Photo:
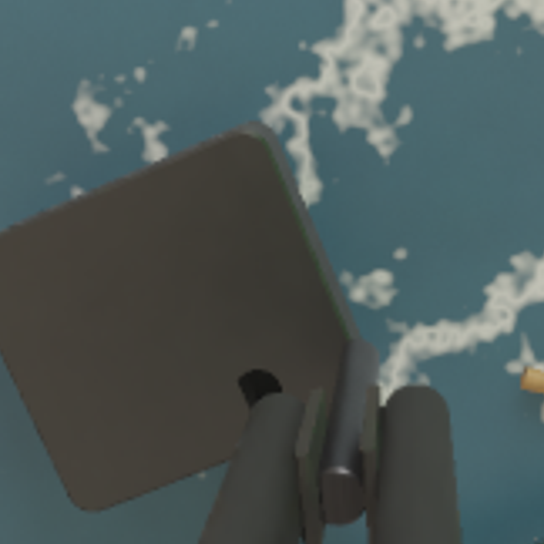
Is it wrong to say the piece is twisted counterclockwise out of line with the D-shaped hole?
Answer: Yes
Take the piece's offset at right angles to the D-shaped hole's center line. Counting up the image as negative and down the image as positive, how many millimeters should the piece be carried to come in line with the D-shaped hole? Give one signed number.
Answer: +6.2 mm
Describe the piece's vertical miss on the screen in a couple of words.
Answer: Too far up
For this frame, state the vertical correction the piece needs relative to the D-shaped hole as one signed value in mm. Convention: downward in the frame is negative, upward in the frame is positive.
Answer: -6.2 mm
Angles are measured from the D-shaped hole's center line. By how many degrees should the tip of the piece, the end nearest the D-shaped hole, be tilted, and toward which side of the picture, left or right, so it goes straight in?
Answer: 3° to the left
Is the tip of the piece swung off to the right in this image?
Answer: Yes.
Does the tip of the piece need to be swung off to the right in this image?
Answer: No.
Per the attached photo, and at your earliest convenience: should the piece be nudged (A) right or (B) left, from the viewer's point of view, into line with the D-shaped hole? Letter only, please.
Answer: B
